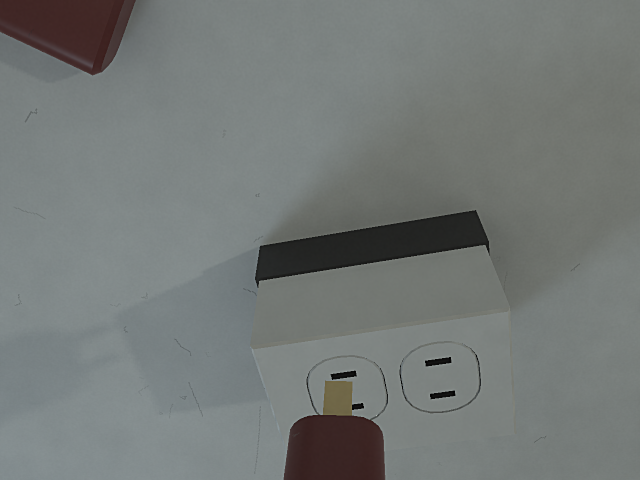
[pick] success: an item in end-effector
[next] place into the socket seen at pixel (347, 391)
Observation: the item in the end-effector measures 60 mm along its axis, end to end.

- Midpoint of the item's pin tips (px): [338, 403]
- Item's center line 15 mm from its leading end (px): [336, 451]
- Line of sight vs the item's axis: 43°
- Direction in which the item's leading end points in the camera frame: [0.06, -0.48, 0.88]
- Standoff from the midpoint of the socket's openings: 21.3 mm
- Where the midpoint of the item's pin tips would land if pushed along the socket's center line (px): [337, 343]
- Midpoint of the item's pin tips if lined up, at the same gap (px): [350, 453]
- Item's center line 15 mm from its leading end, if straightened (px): [340, 454]

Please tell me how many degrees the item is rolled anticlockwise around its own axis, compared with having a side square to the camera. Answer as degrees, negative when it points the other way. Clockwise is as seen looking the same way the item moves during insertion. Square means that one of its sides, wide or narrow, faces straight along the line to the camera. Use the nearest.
+2

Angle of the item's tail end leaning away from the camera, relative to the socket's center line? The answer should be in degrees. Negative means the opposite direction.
-4

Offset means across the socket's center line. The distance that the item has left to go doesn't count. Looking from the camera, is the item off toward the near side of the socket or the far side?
Near side

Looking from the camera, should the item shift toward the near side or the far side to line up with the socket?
Far side

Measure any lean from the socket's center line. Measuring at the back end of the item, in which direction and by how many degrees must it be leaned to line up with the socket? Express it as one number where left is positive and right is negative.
-3°

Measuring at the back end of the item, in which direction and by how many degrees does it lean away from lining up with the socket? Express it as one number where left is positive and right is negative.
+3°

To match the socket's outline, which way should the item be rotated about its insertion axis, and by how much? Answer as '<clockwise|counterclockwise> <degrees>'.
counterclockwise 10

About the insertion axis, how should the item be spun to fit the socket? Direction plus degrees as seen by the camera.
CCW 10°
